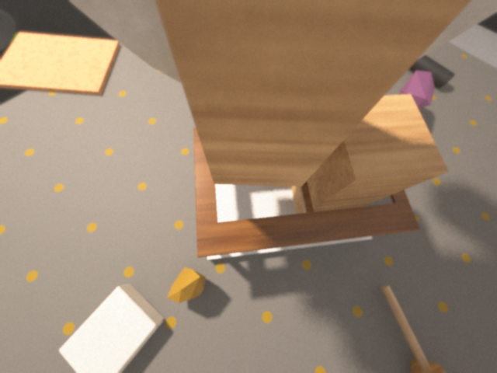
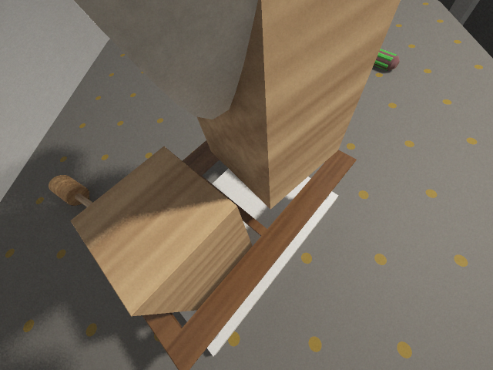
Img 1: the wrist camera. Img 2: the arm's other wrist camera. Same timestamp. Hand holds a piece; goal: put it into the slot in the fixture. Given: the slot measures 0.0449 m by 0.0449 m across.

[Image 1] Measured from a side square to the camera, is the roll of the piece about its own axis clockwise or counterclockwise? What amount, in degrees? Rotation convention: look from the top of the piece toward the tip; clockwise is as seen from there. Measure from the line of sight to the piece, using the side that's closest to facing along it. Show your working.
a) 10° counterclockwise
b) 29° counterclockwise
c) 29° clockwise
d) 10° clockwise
Across its tip, its midline runs from [216, 145] to [297, 148]
Square to the camera, that would run from [217, 139] to [297, 154]
So it's rolled about 10° counterclockwise
Final answer: a

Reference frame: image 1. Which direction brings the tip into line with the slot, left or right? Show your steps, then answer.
Tip at [257, 147], slot at [257, 175]
Gap along the axis ≈ 18.0 mm
Pushed straight in, it lands at [254, 164]
Its miss has a component of 4.9 px left
Scale that way ≈ 1.85 px/mm
Offset = 4.9 / 1.85 = 2.6 mm
Final answer: right

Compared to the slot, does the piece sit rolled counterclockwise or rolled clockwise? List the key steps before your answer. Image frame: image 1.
Across its tip, its midline runs from [216, 145] to [297, 148]
Matched to the slot, that would run from [216, 150] to [297, 144]
So it's rolled about 7° clockwise
Final answer: clockwise

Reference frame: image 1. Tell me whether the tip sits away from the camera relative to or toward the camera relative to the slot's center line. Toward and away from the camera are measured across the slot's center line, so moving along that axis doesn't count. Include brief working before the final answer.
Image 1: tip at [257, 147], slot at [257, 175]
Image 2: tip at [271, 151], slot at [261, 168]
Let g be the gap along the axis, d the offset away from image 1's camera, and s the offset to the right in image 1
s ≈ -2.6 mm
In image 1 it looks 12.7 mm out along the axis: 0.4 g + 0.92 d + 0.03 s = 12.7
In image 2 it looks 6.5 mm out along the axis: 0.56 g - 0.74 d - 0.37 s = 6.5
Solving: g = 17.9 mm, d = 6.1 mm
Final answer: away

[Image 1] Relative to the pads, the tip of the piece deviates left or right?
left
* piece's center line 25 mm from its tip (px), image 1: [265, 108]
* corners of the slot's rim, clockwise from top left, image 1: [212, 142], [290, 136], [306, 212], [217, 222]
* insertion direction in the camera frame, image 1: [-0.05, 0.34, 0.94]
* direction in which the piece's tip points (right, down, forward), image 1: [-0.05, 0.34, 0.94]
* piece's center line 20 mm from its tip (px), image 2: [271, 114]
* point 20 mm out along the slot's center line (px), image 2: [258, 141]
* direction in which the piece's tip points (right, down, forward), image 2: [0.12, 0.49, 0.87]
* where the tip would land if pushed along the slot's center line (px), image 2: [272, 174]

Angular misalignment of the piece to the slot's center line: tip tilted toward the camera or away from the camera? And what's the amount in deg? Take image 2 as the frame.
0°

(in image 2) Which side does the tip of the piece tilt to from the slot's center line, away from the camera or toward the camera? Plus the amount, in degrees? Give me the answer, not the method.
0°
